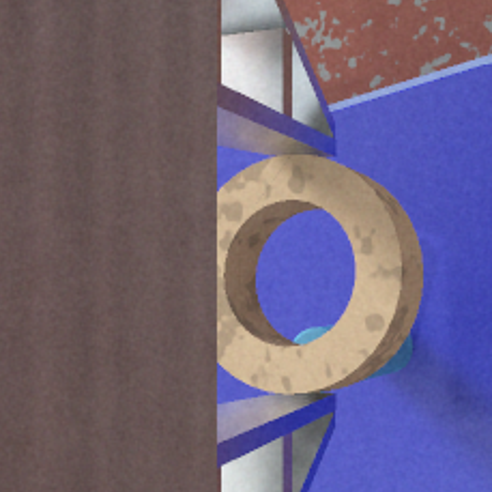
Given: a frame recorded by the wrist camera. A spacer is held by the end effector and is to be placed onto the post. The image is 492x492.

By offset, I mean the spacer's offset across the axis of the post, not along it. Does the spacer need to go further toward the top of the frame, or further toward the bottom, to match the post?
Further toward the bottom
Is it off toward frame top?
Yes
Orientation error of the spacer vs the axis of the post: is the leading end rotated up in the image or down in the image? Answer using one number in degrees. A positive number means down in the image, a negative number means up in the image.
4
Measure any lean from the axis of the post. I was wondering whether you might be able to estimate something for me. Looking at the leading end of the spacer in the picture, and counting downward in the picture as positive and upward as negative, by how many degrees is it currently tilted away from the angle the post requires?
+4°
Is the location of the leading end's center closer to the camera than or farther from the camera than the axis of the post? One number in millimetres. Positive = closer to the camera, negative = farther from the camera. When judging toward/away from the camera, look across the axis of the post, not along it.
5.4
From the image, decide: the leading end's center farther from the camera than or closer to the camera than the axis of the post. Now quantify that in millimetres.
closer, 5.4 mm
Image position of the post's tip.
(315, 359)
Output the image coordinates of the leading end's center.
(316, 277)
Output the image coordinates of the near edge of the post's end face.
(341, 357)
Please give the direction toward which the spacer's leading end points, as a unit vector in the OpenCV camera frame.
[0.43, 0.07, 0.90]
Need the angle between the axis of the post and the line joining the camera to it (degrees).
26°
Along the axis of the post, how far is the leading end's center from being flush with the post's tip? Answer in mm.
9.2 mm
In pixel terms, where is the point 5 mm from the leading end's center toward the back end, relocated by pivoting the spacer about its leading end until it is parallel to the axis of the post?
(293, 277)
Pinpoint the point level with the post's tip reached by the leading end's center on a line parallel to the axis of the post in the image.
(352, 277)
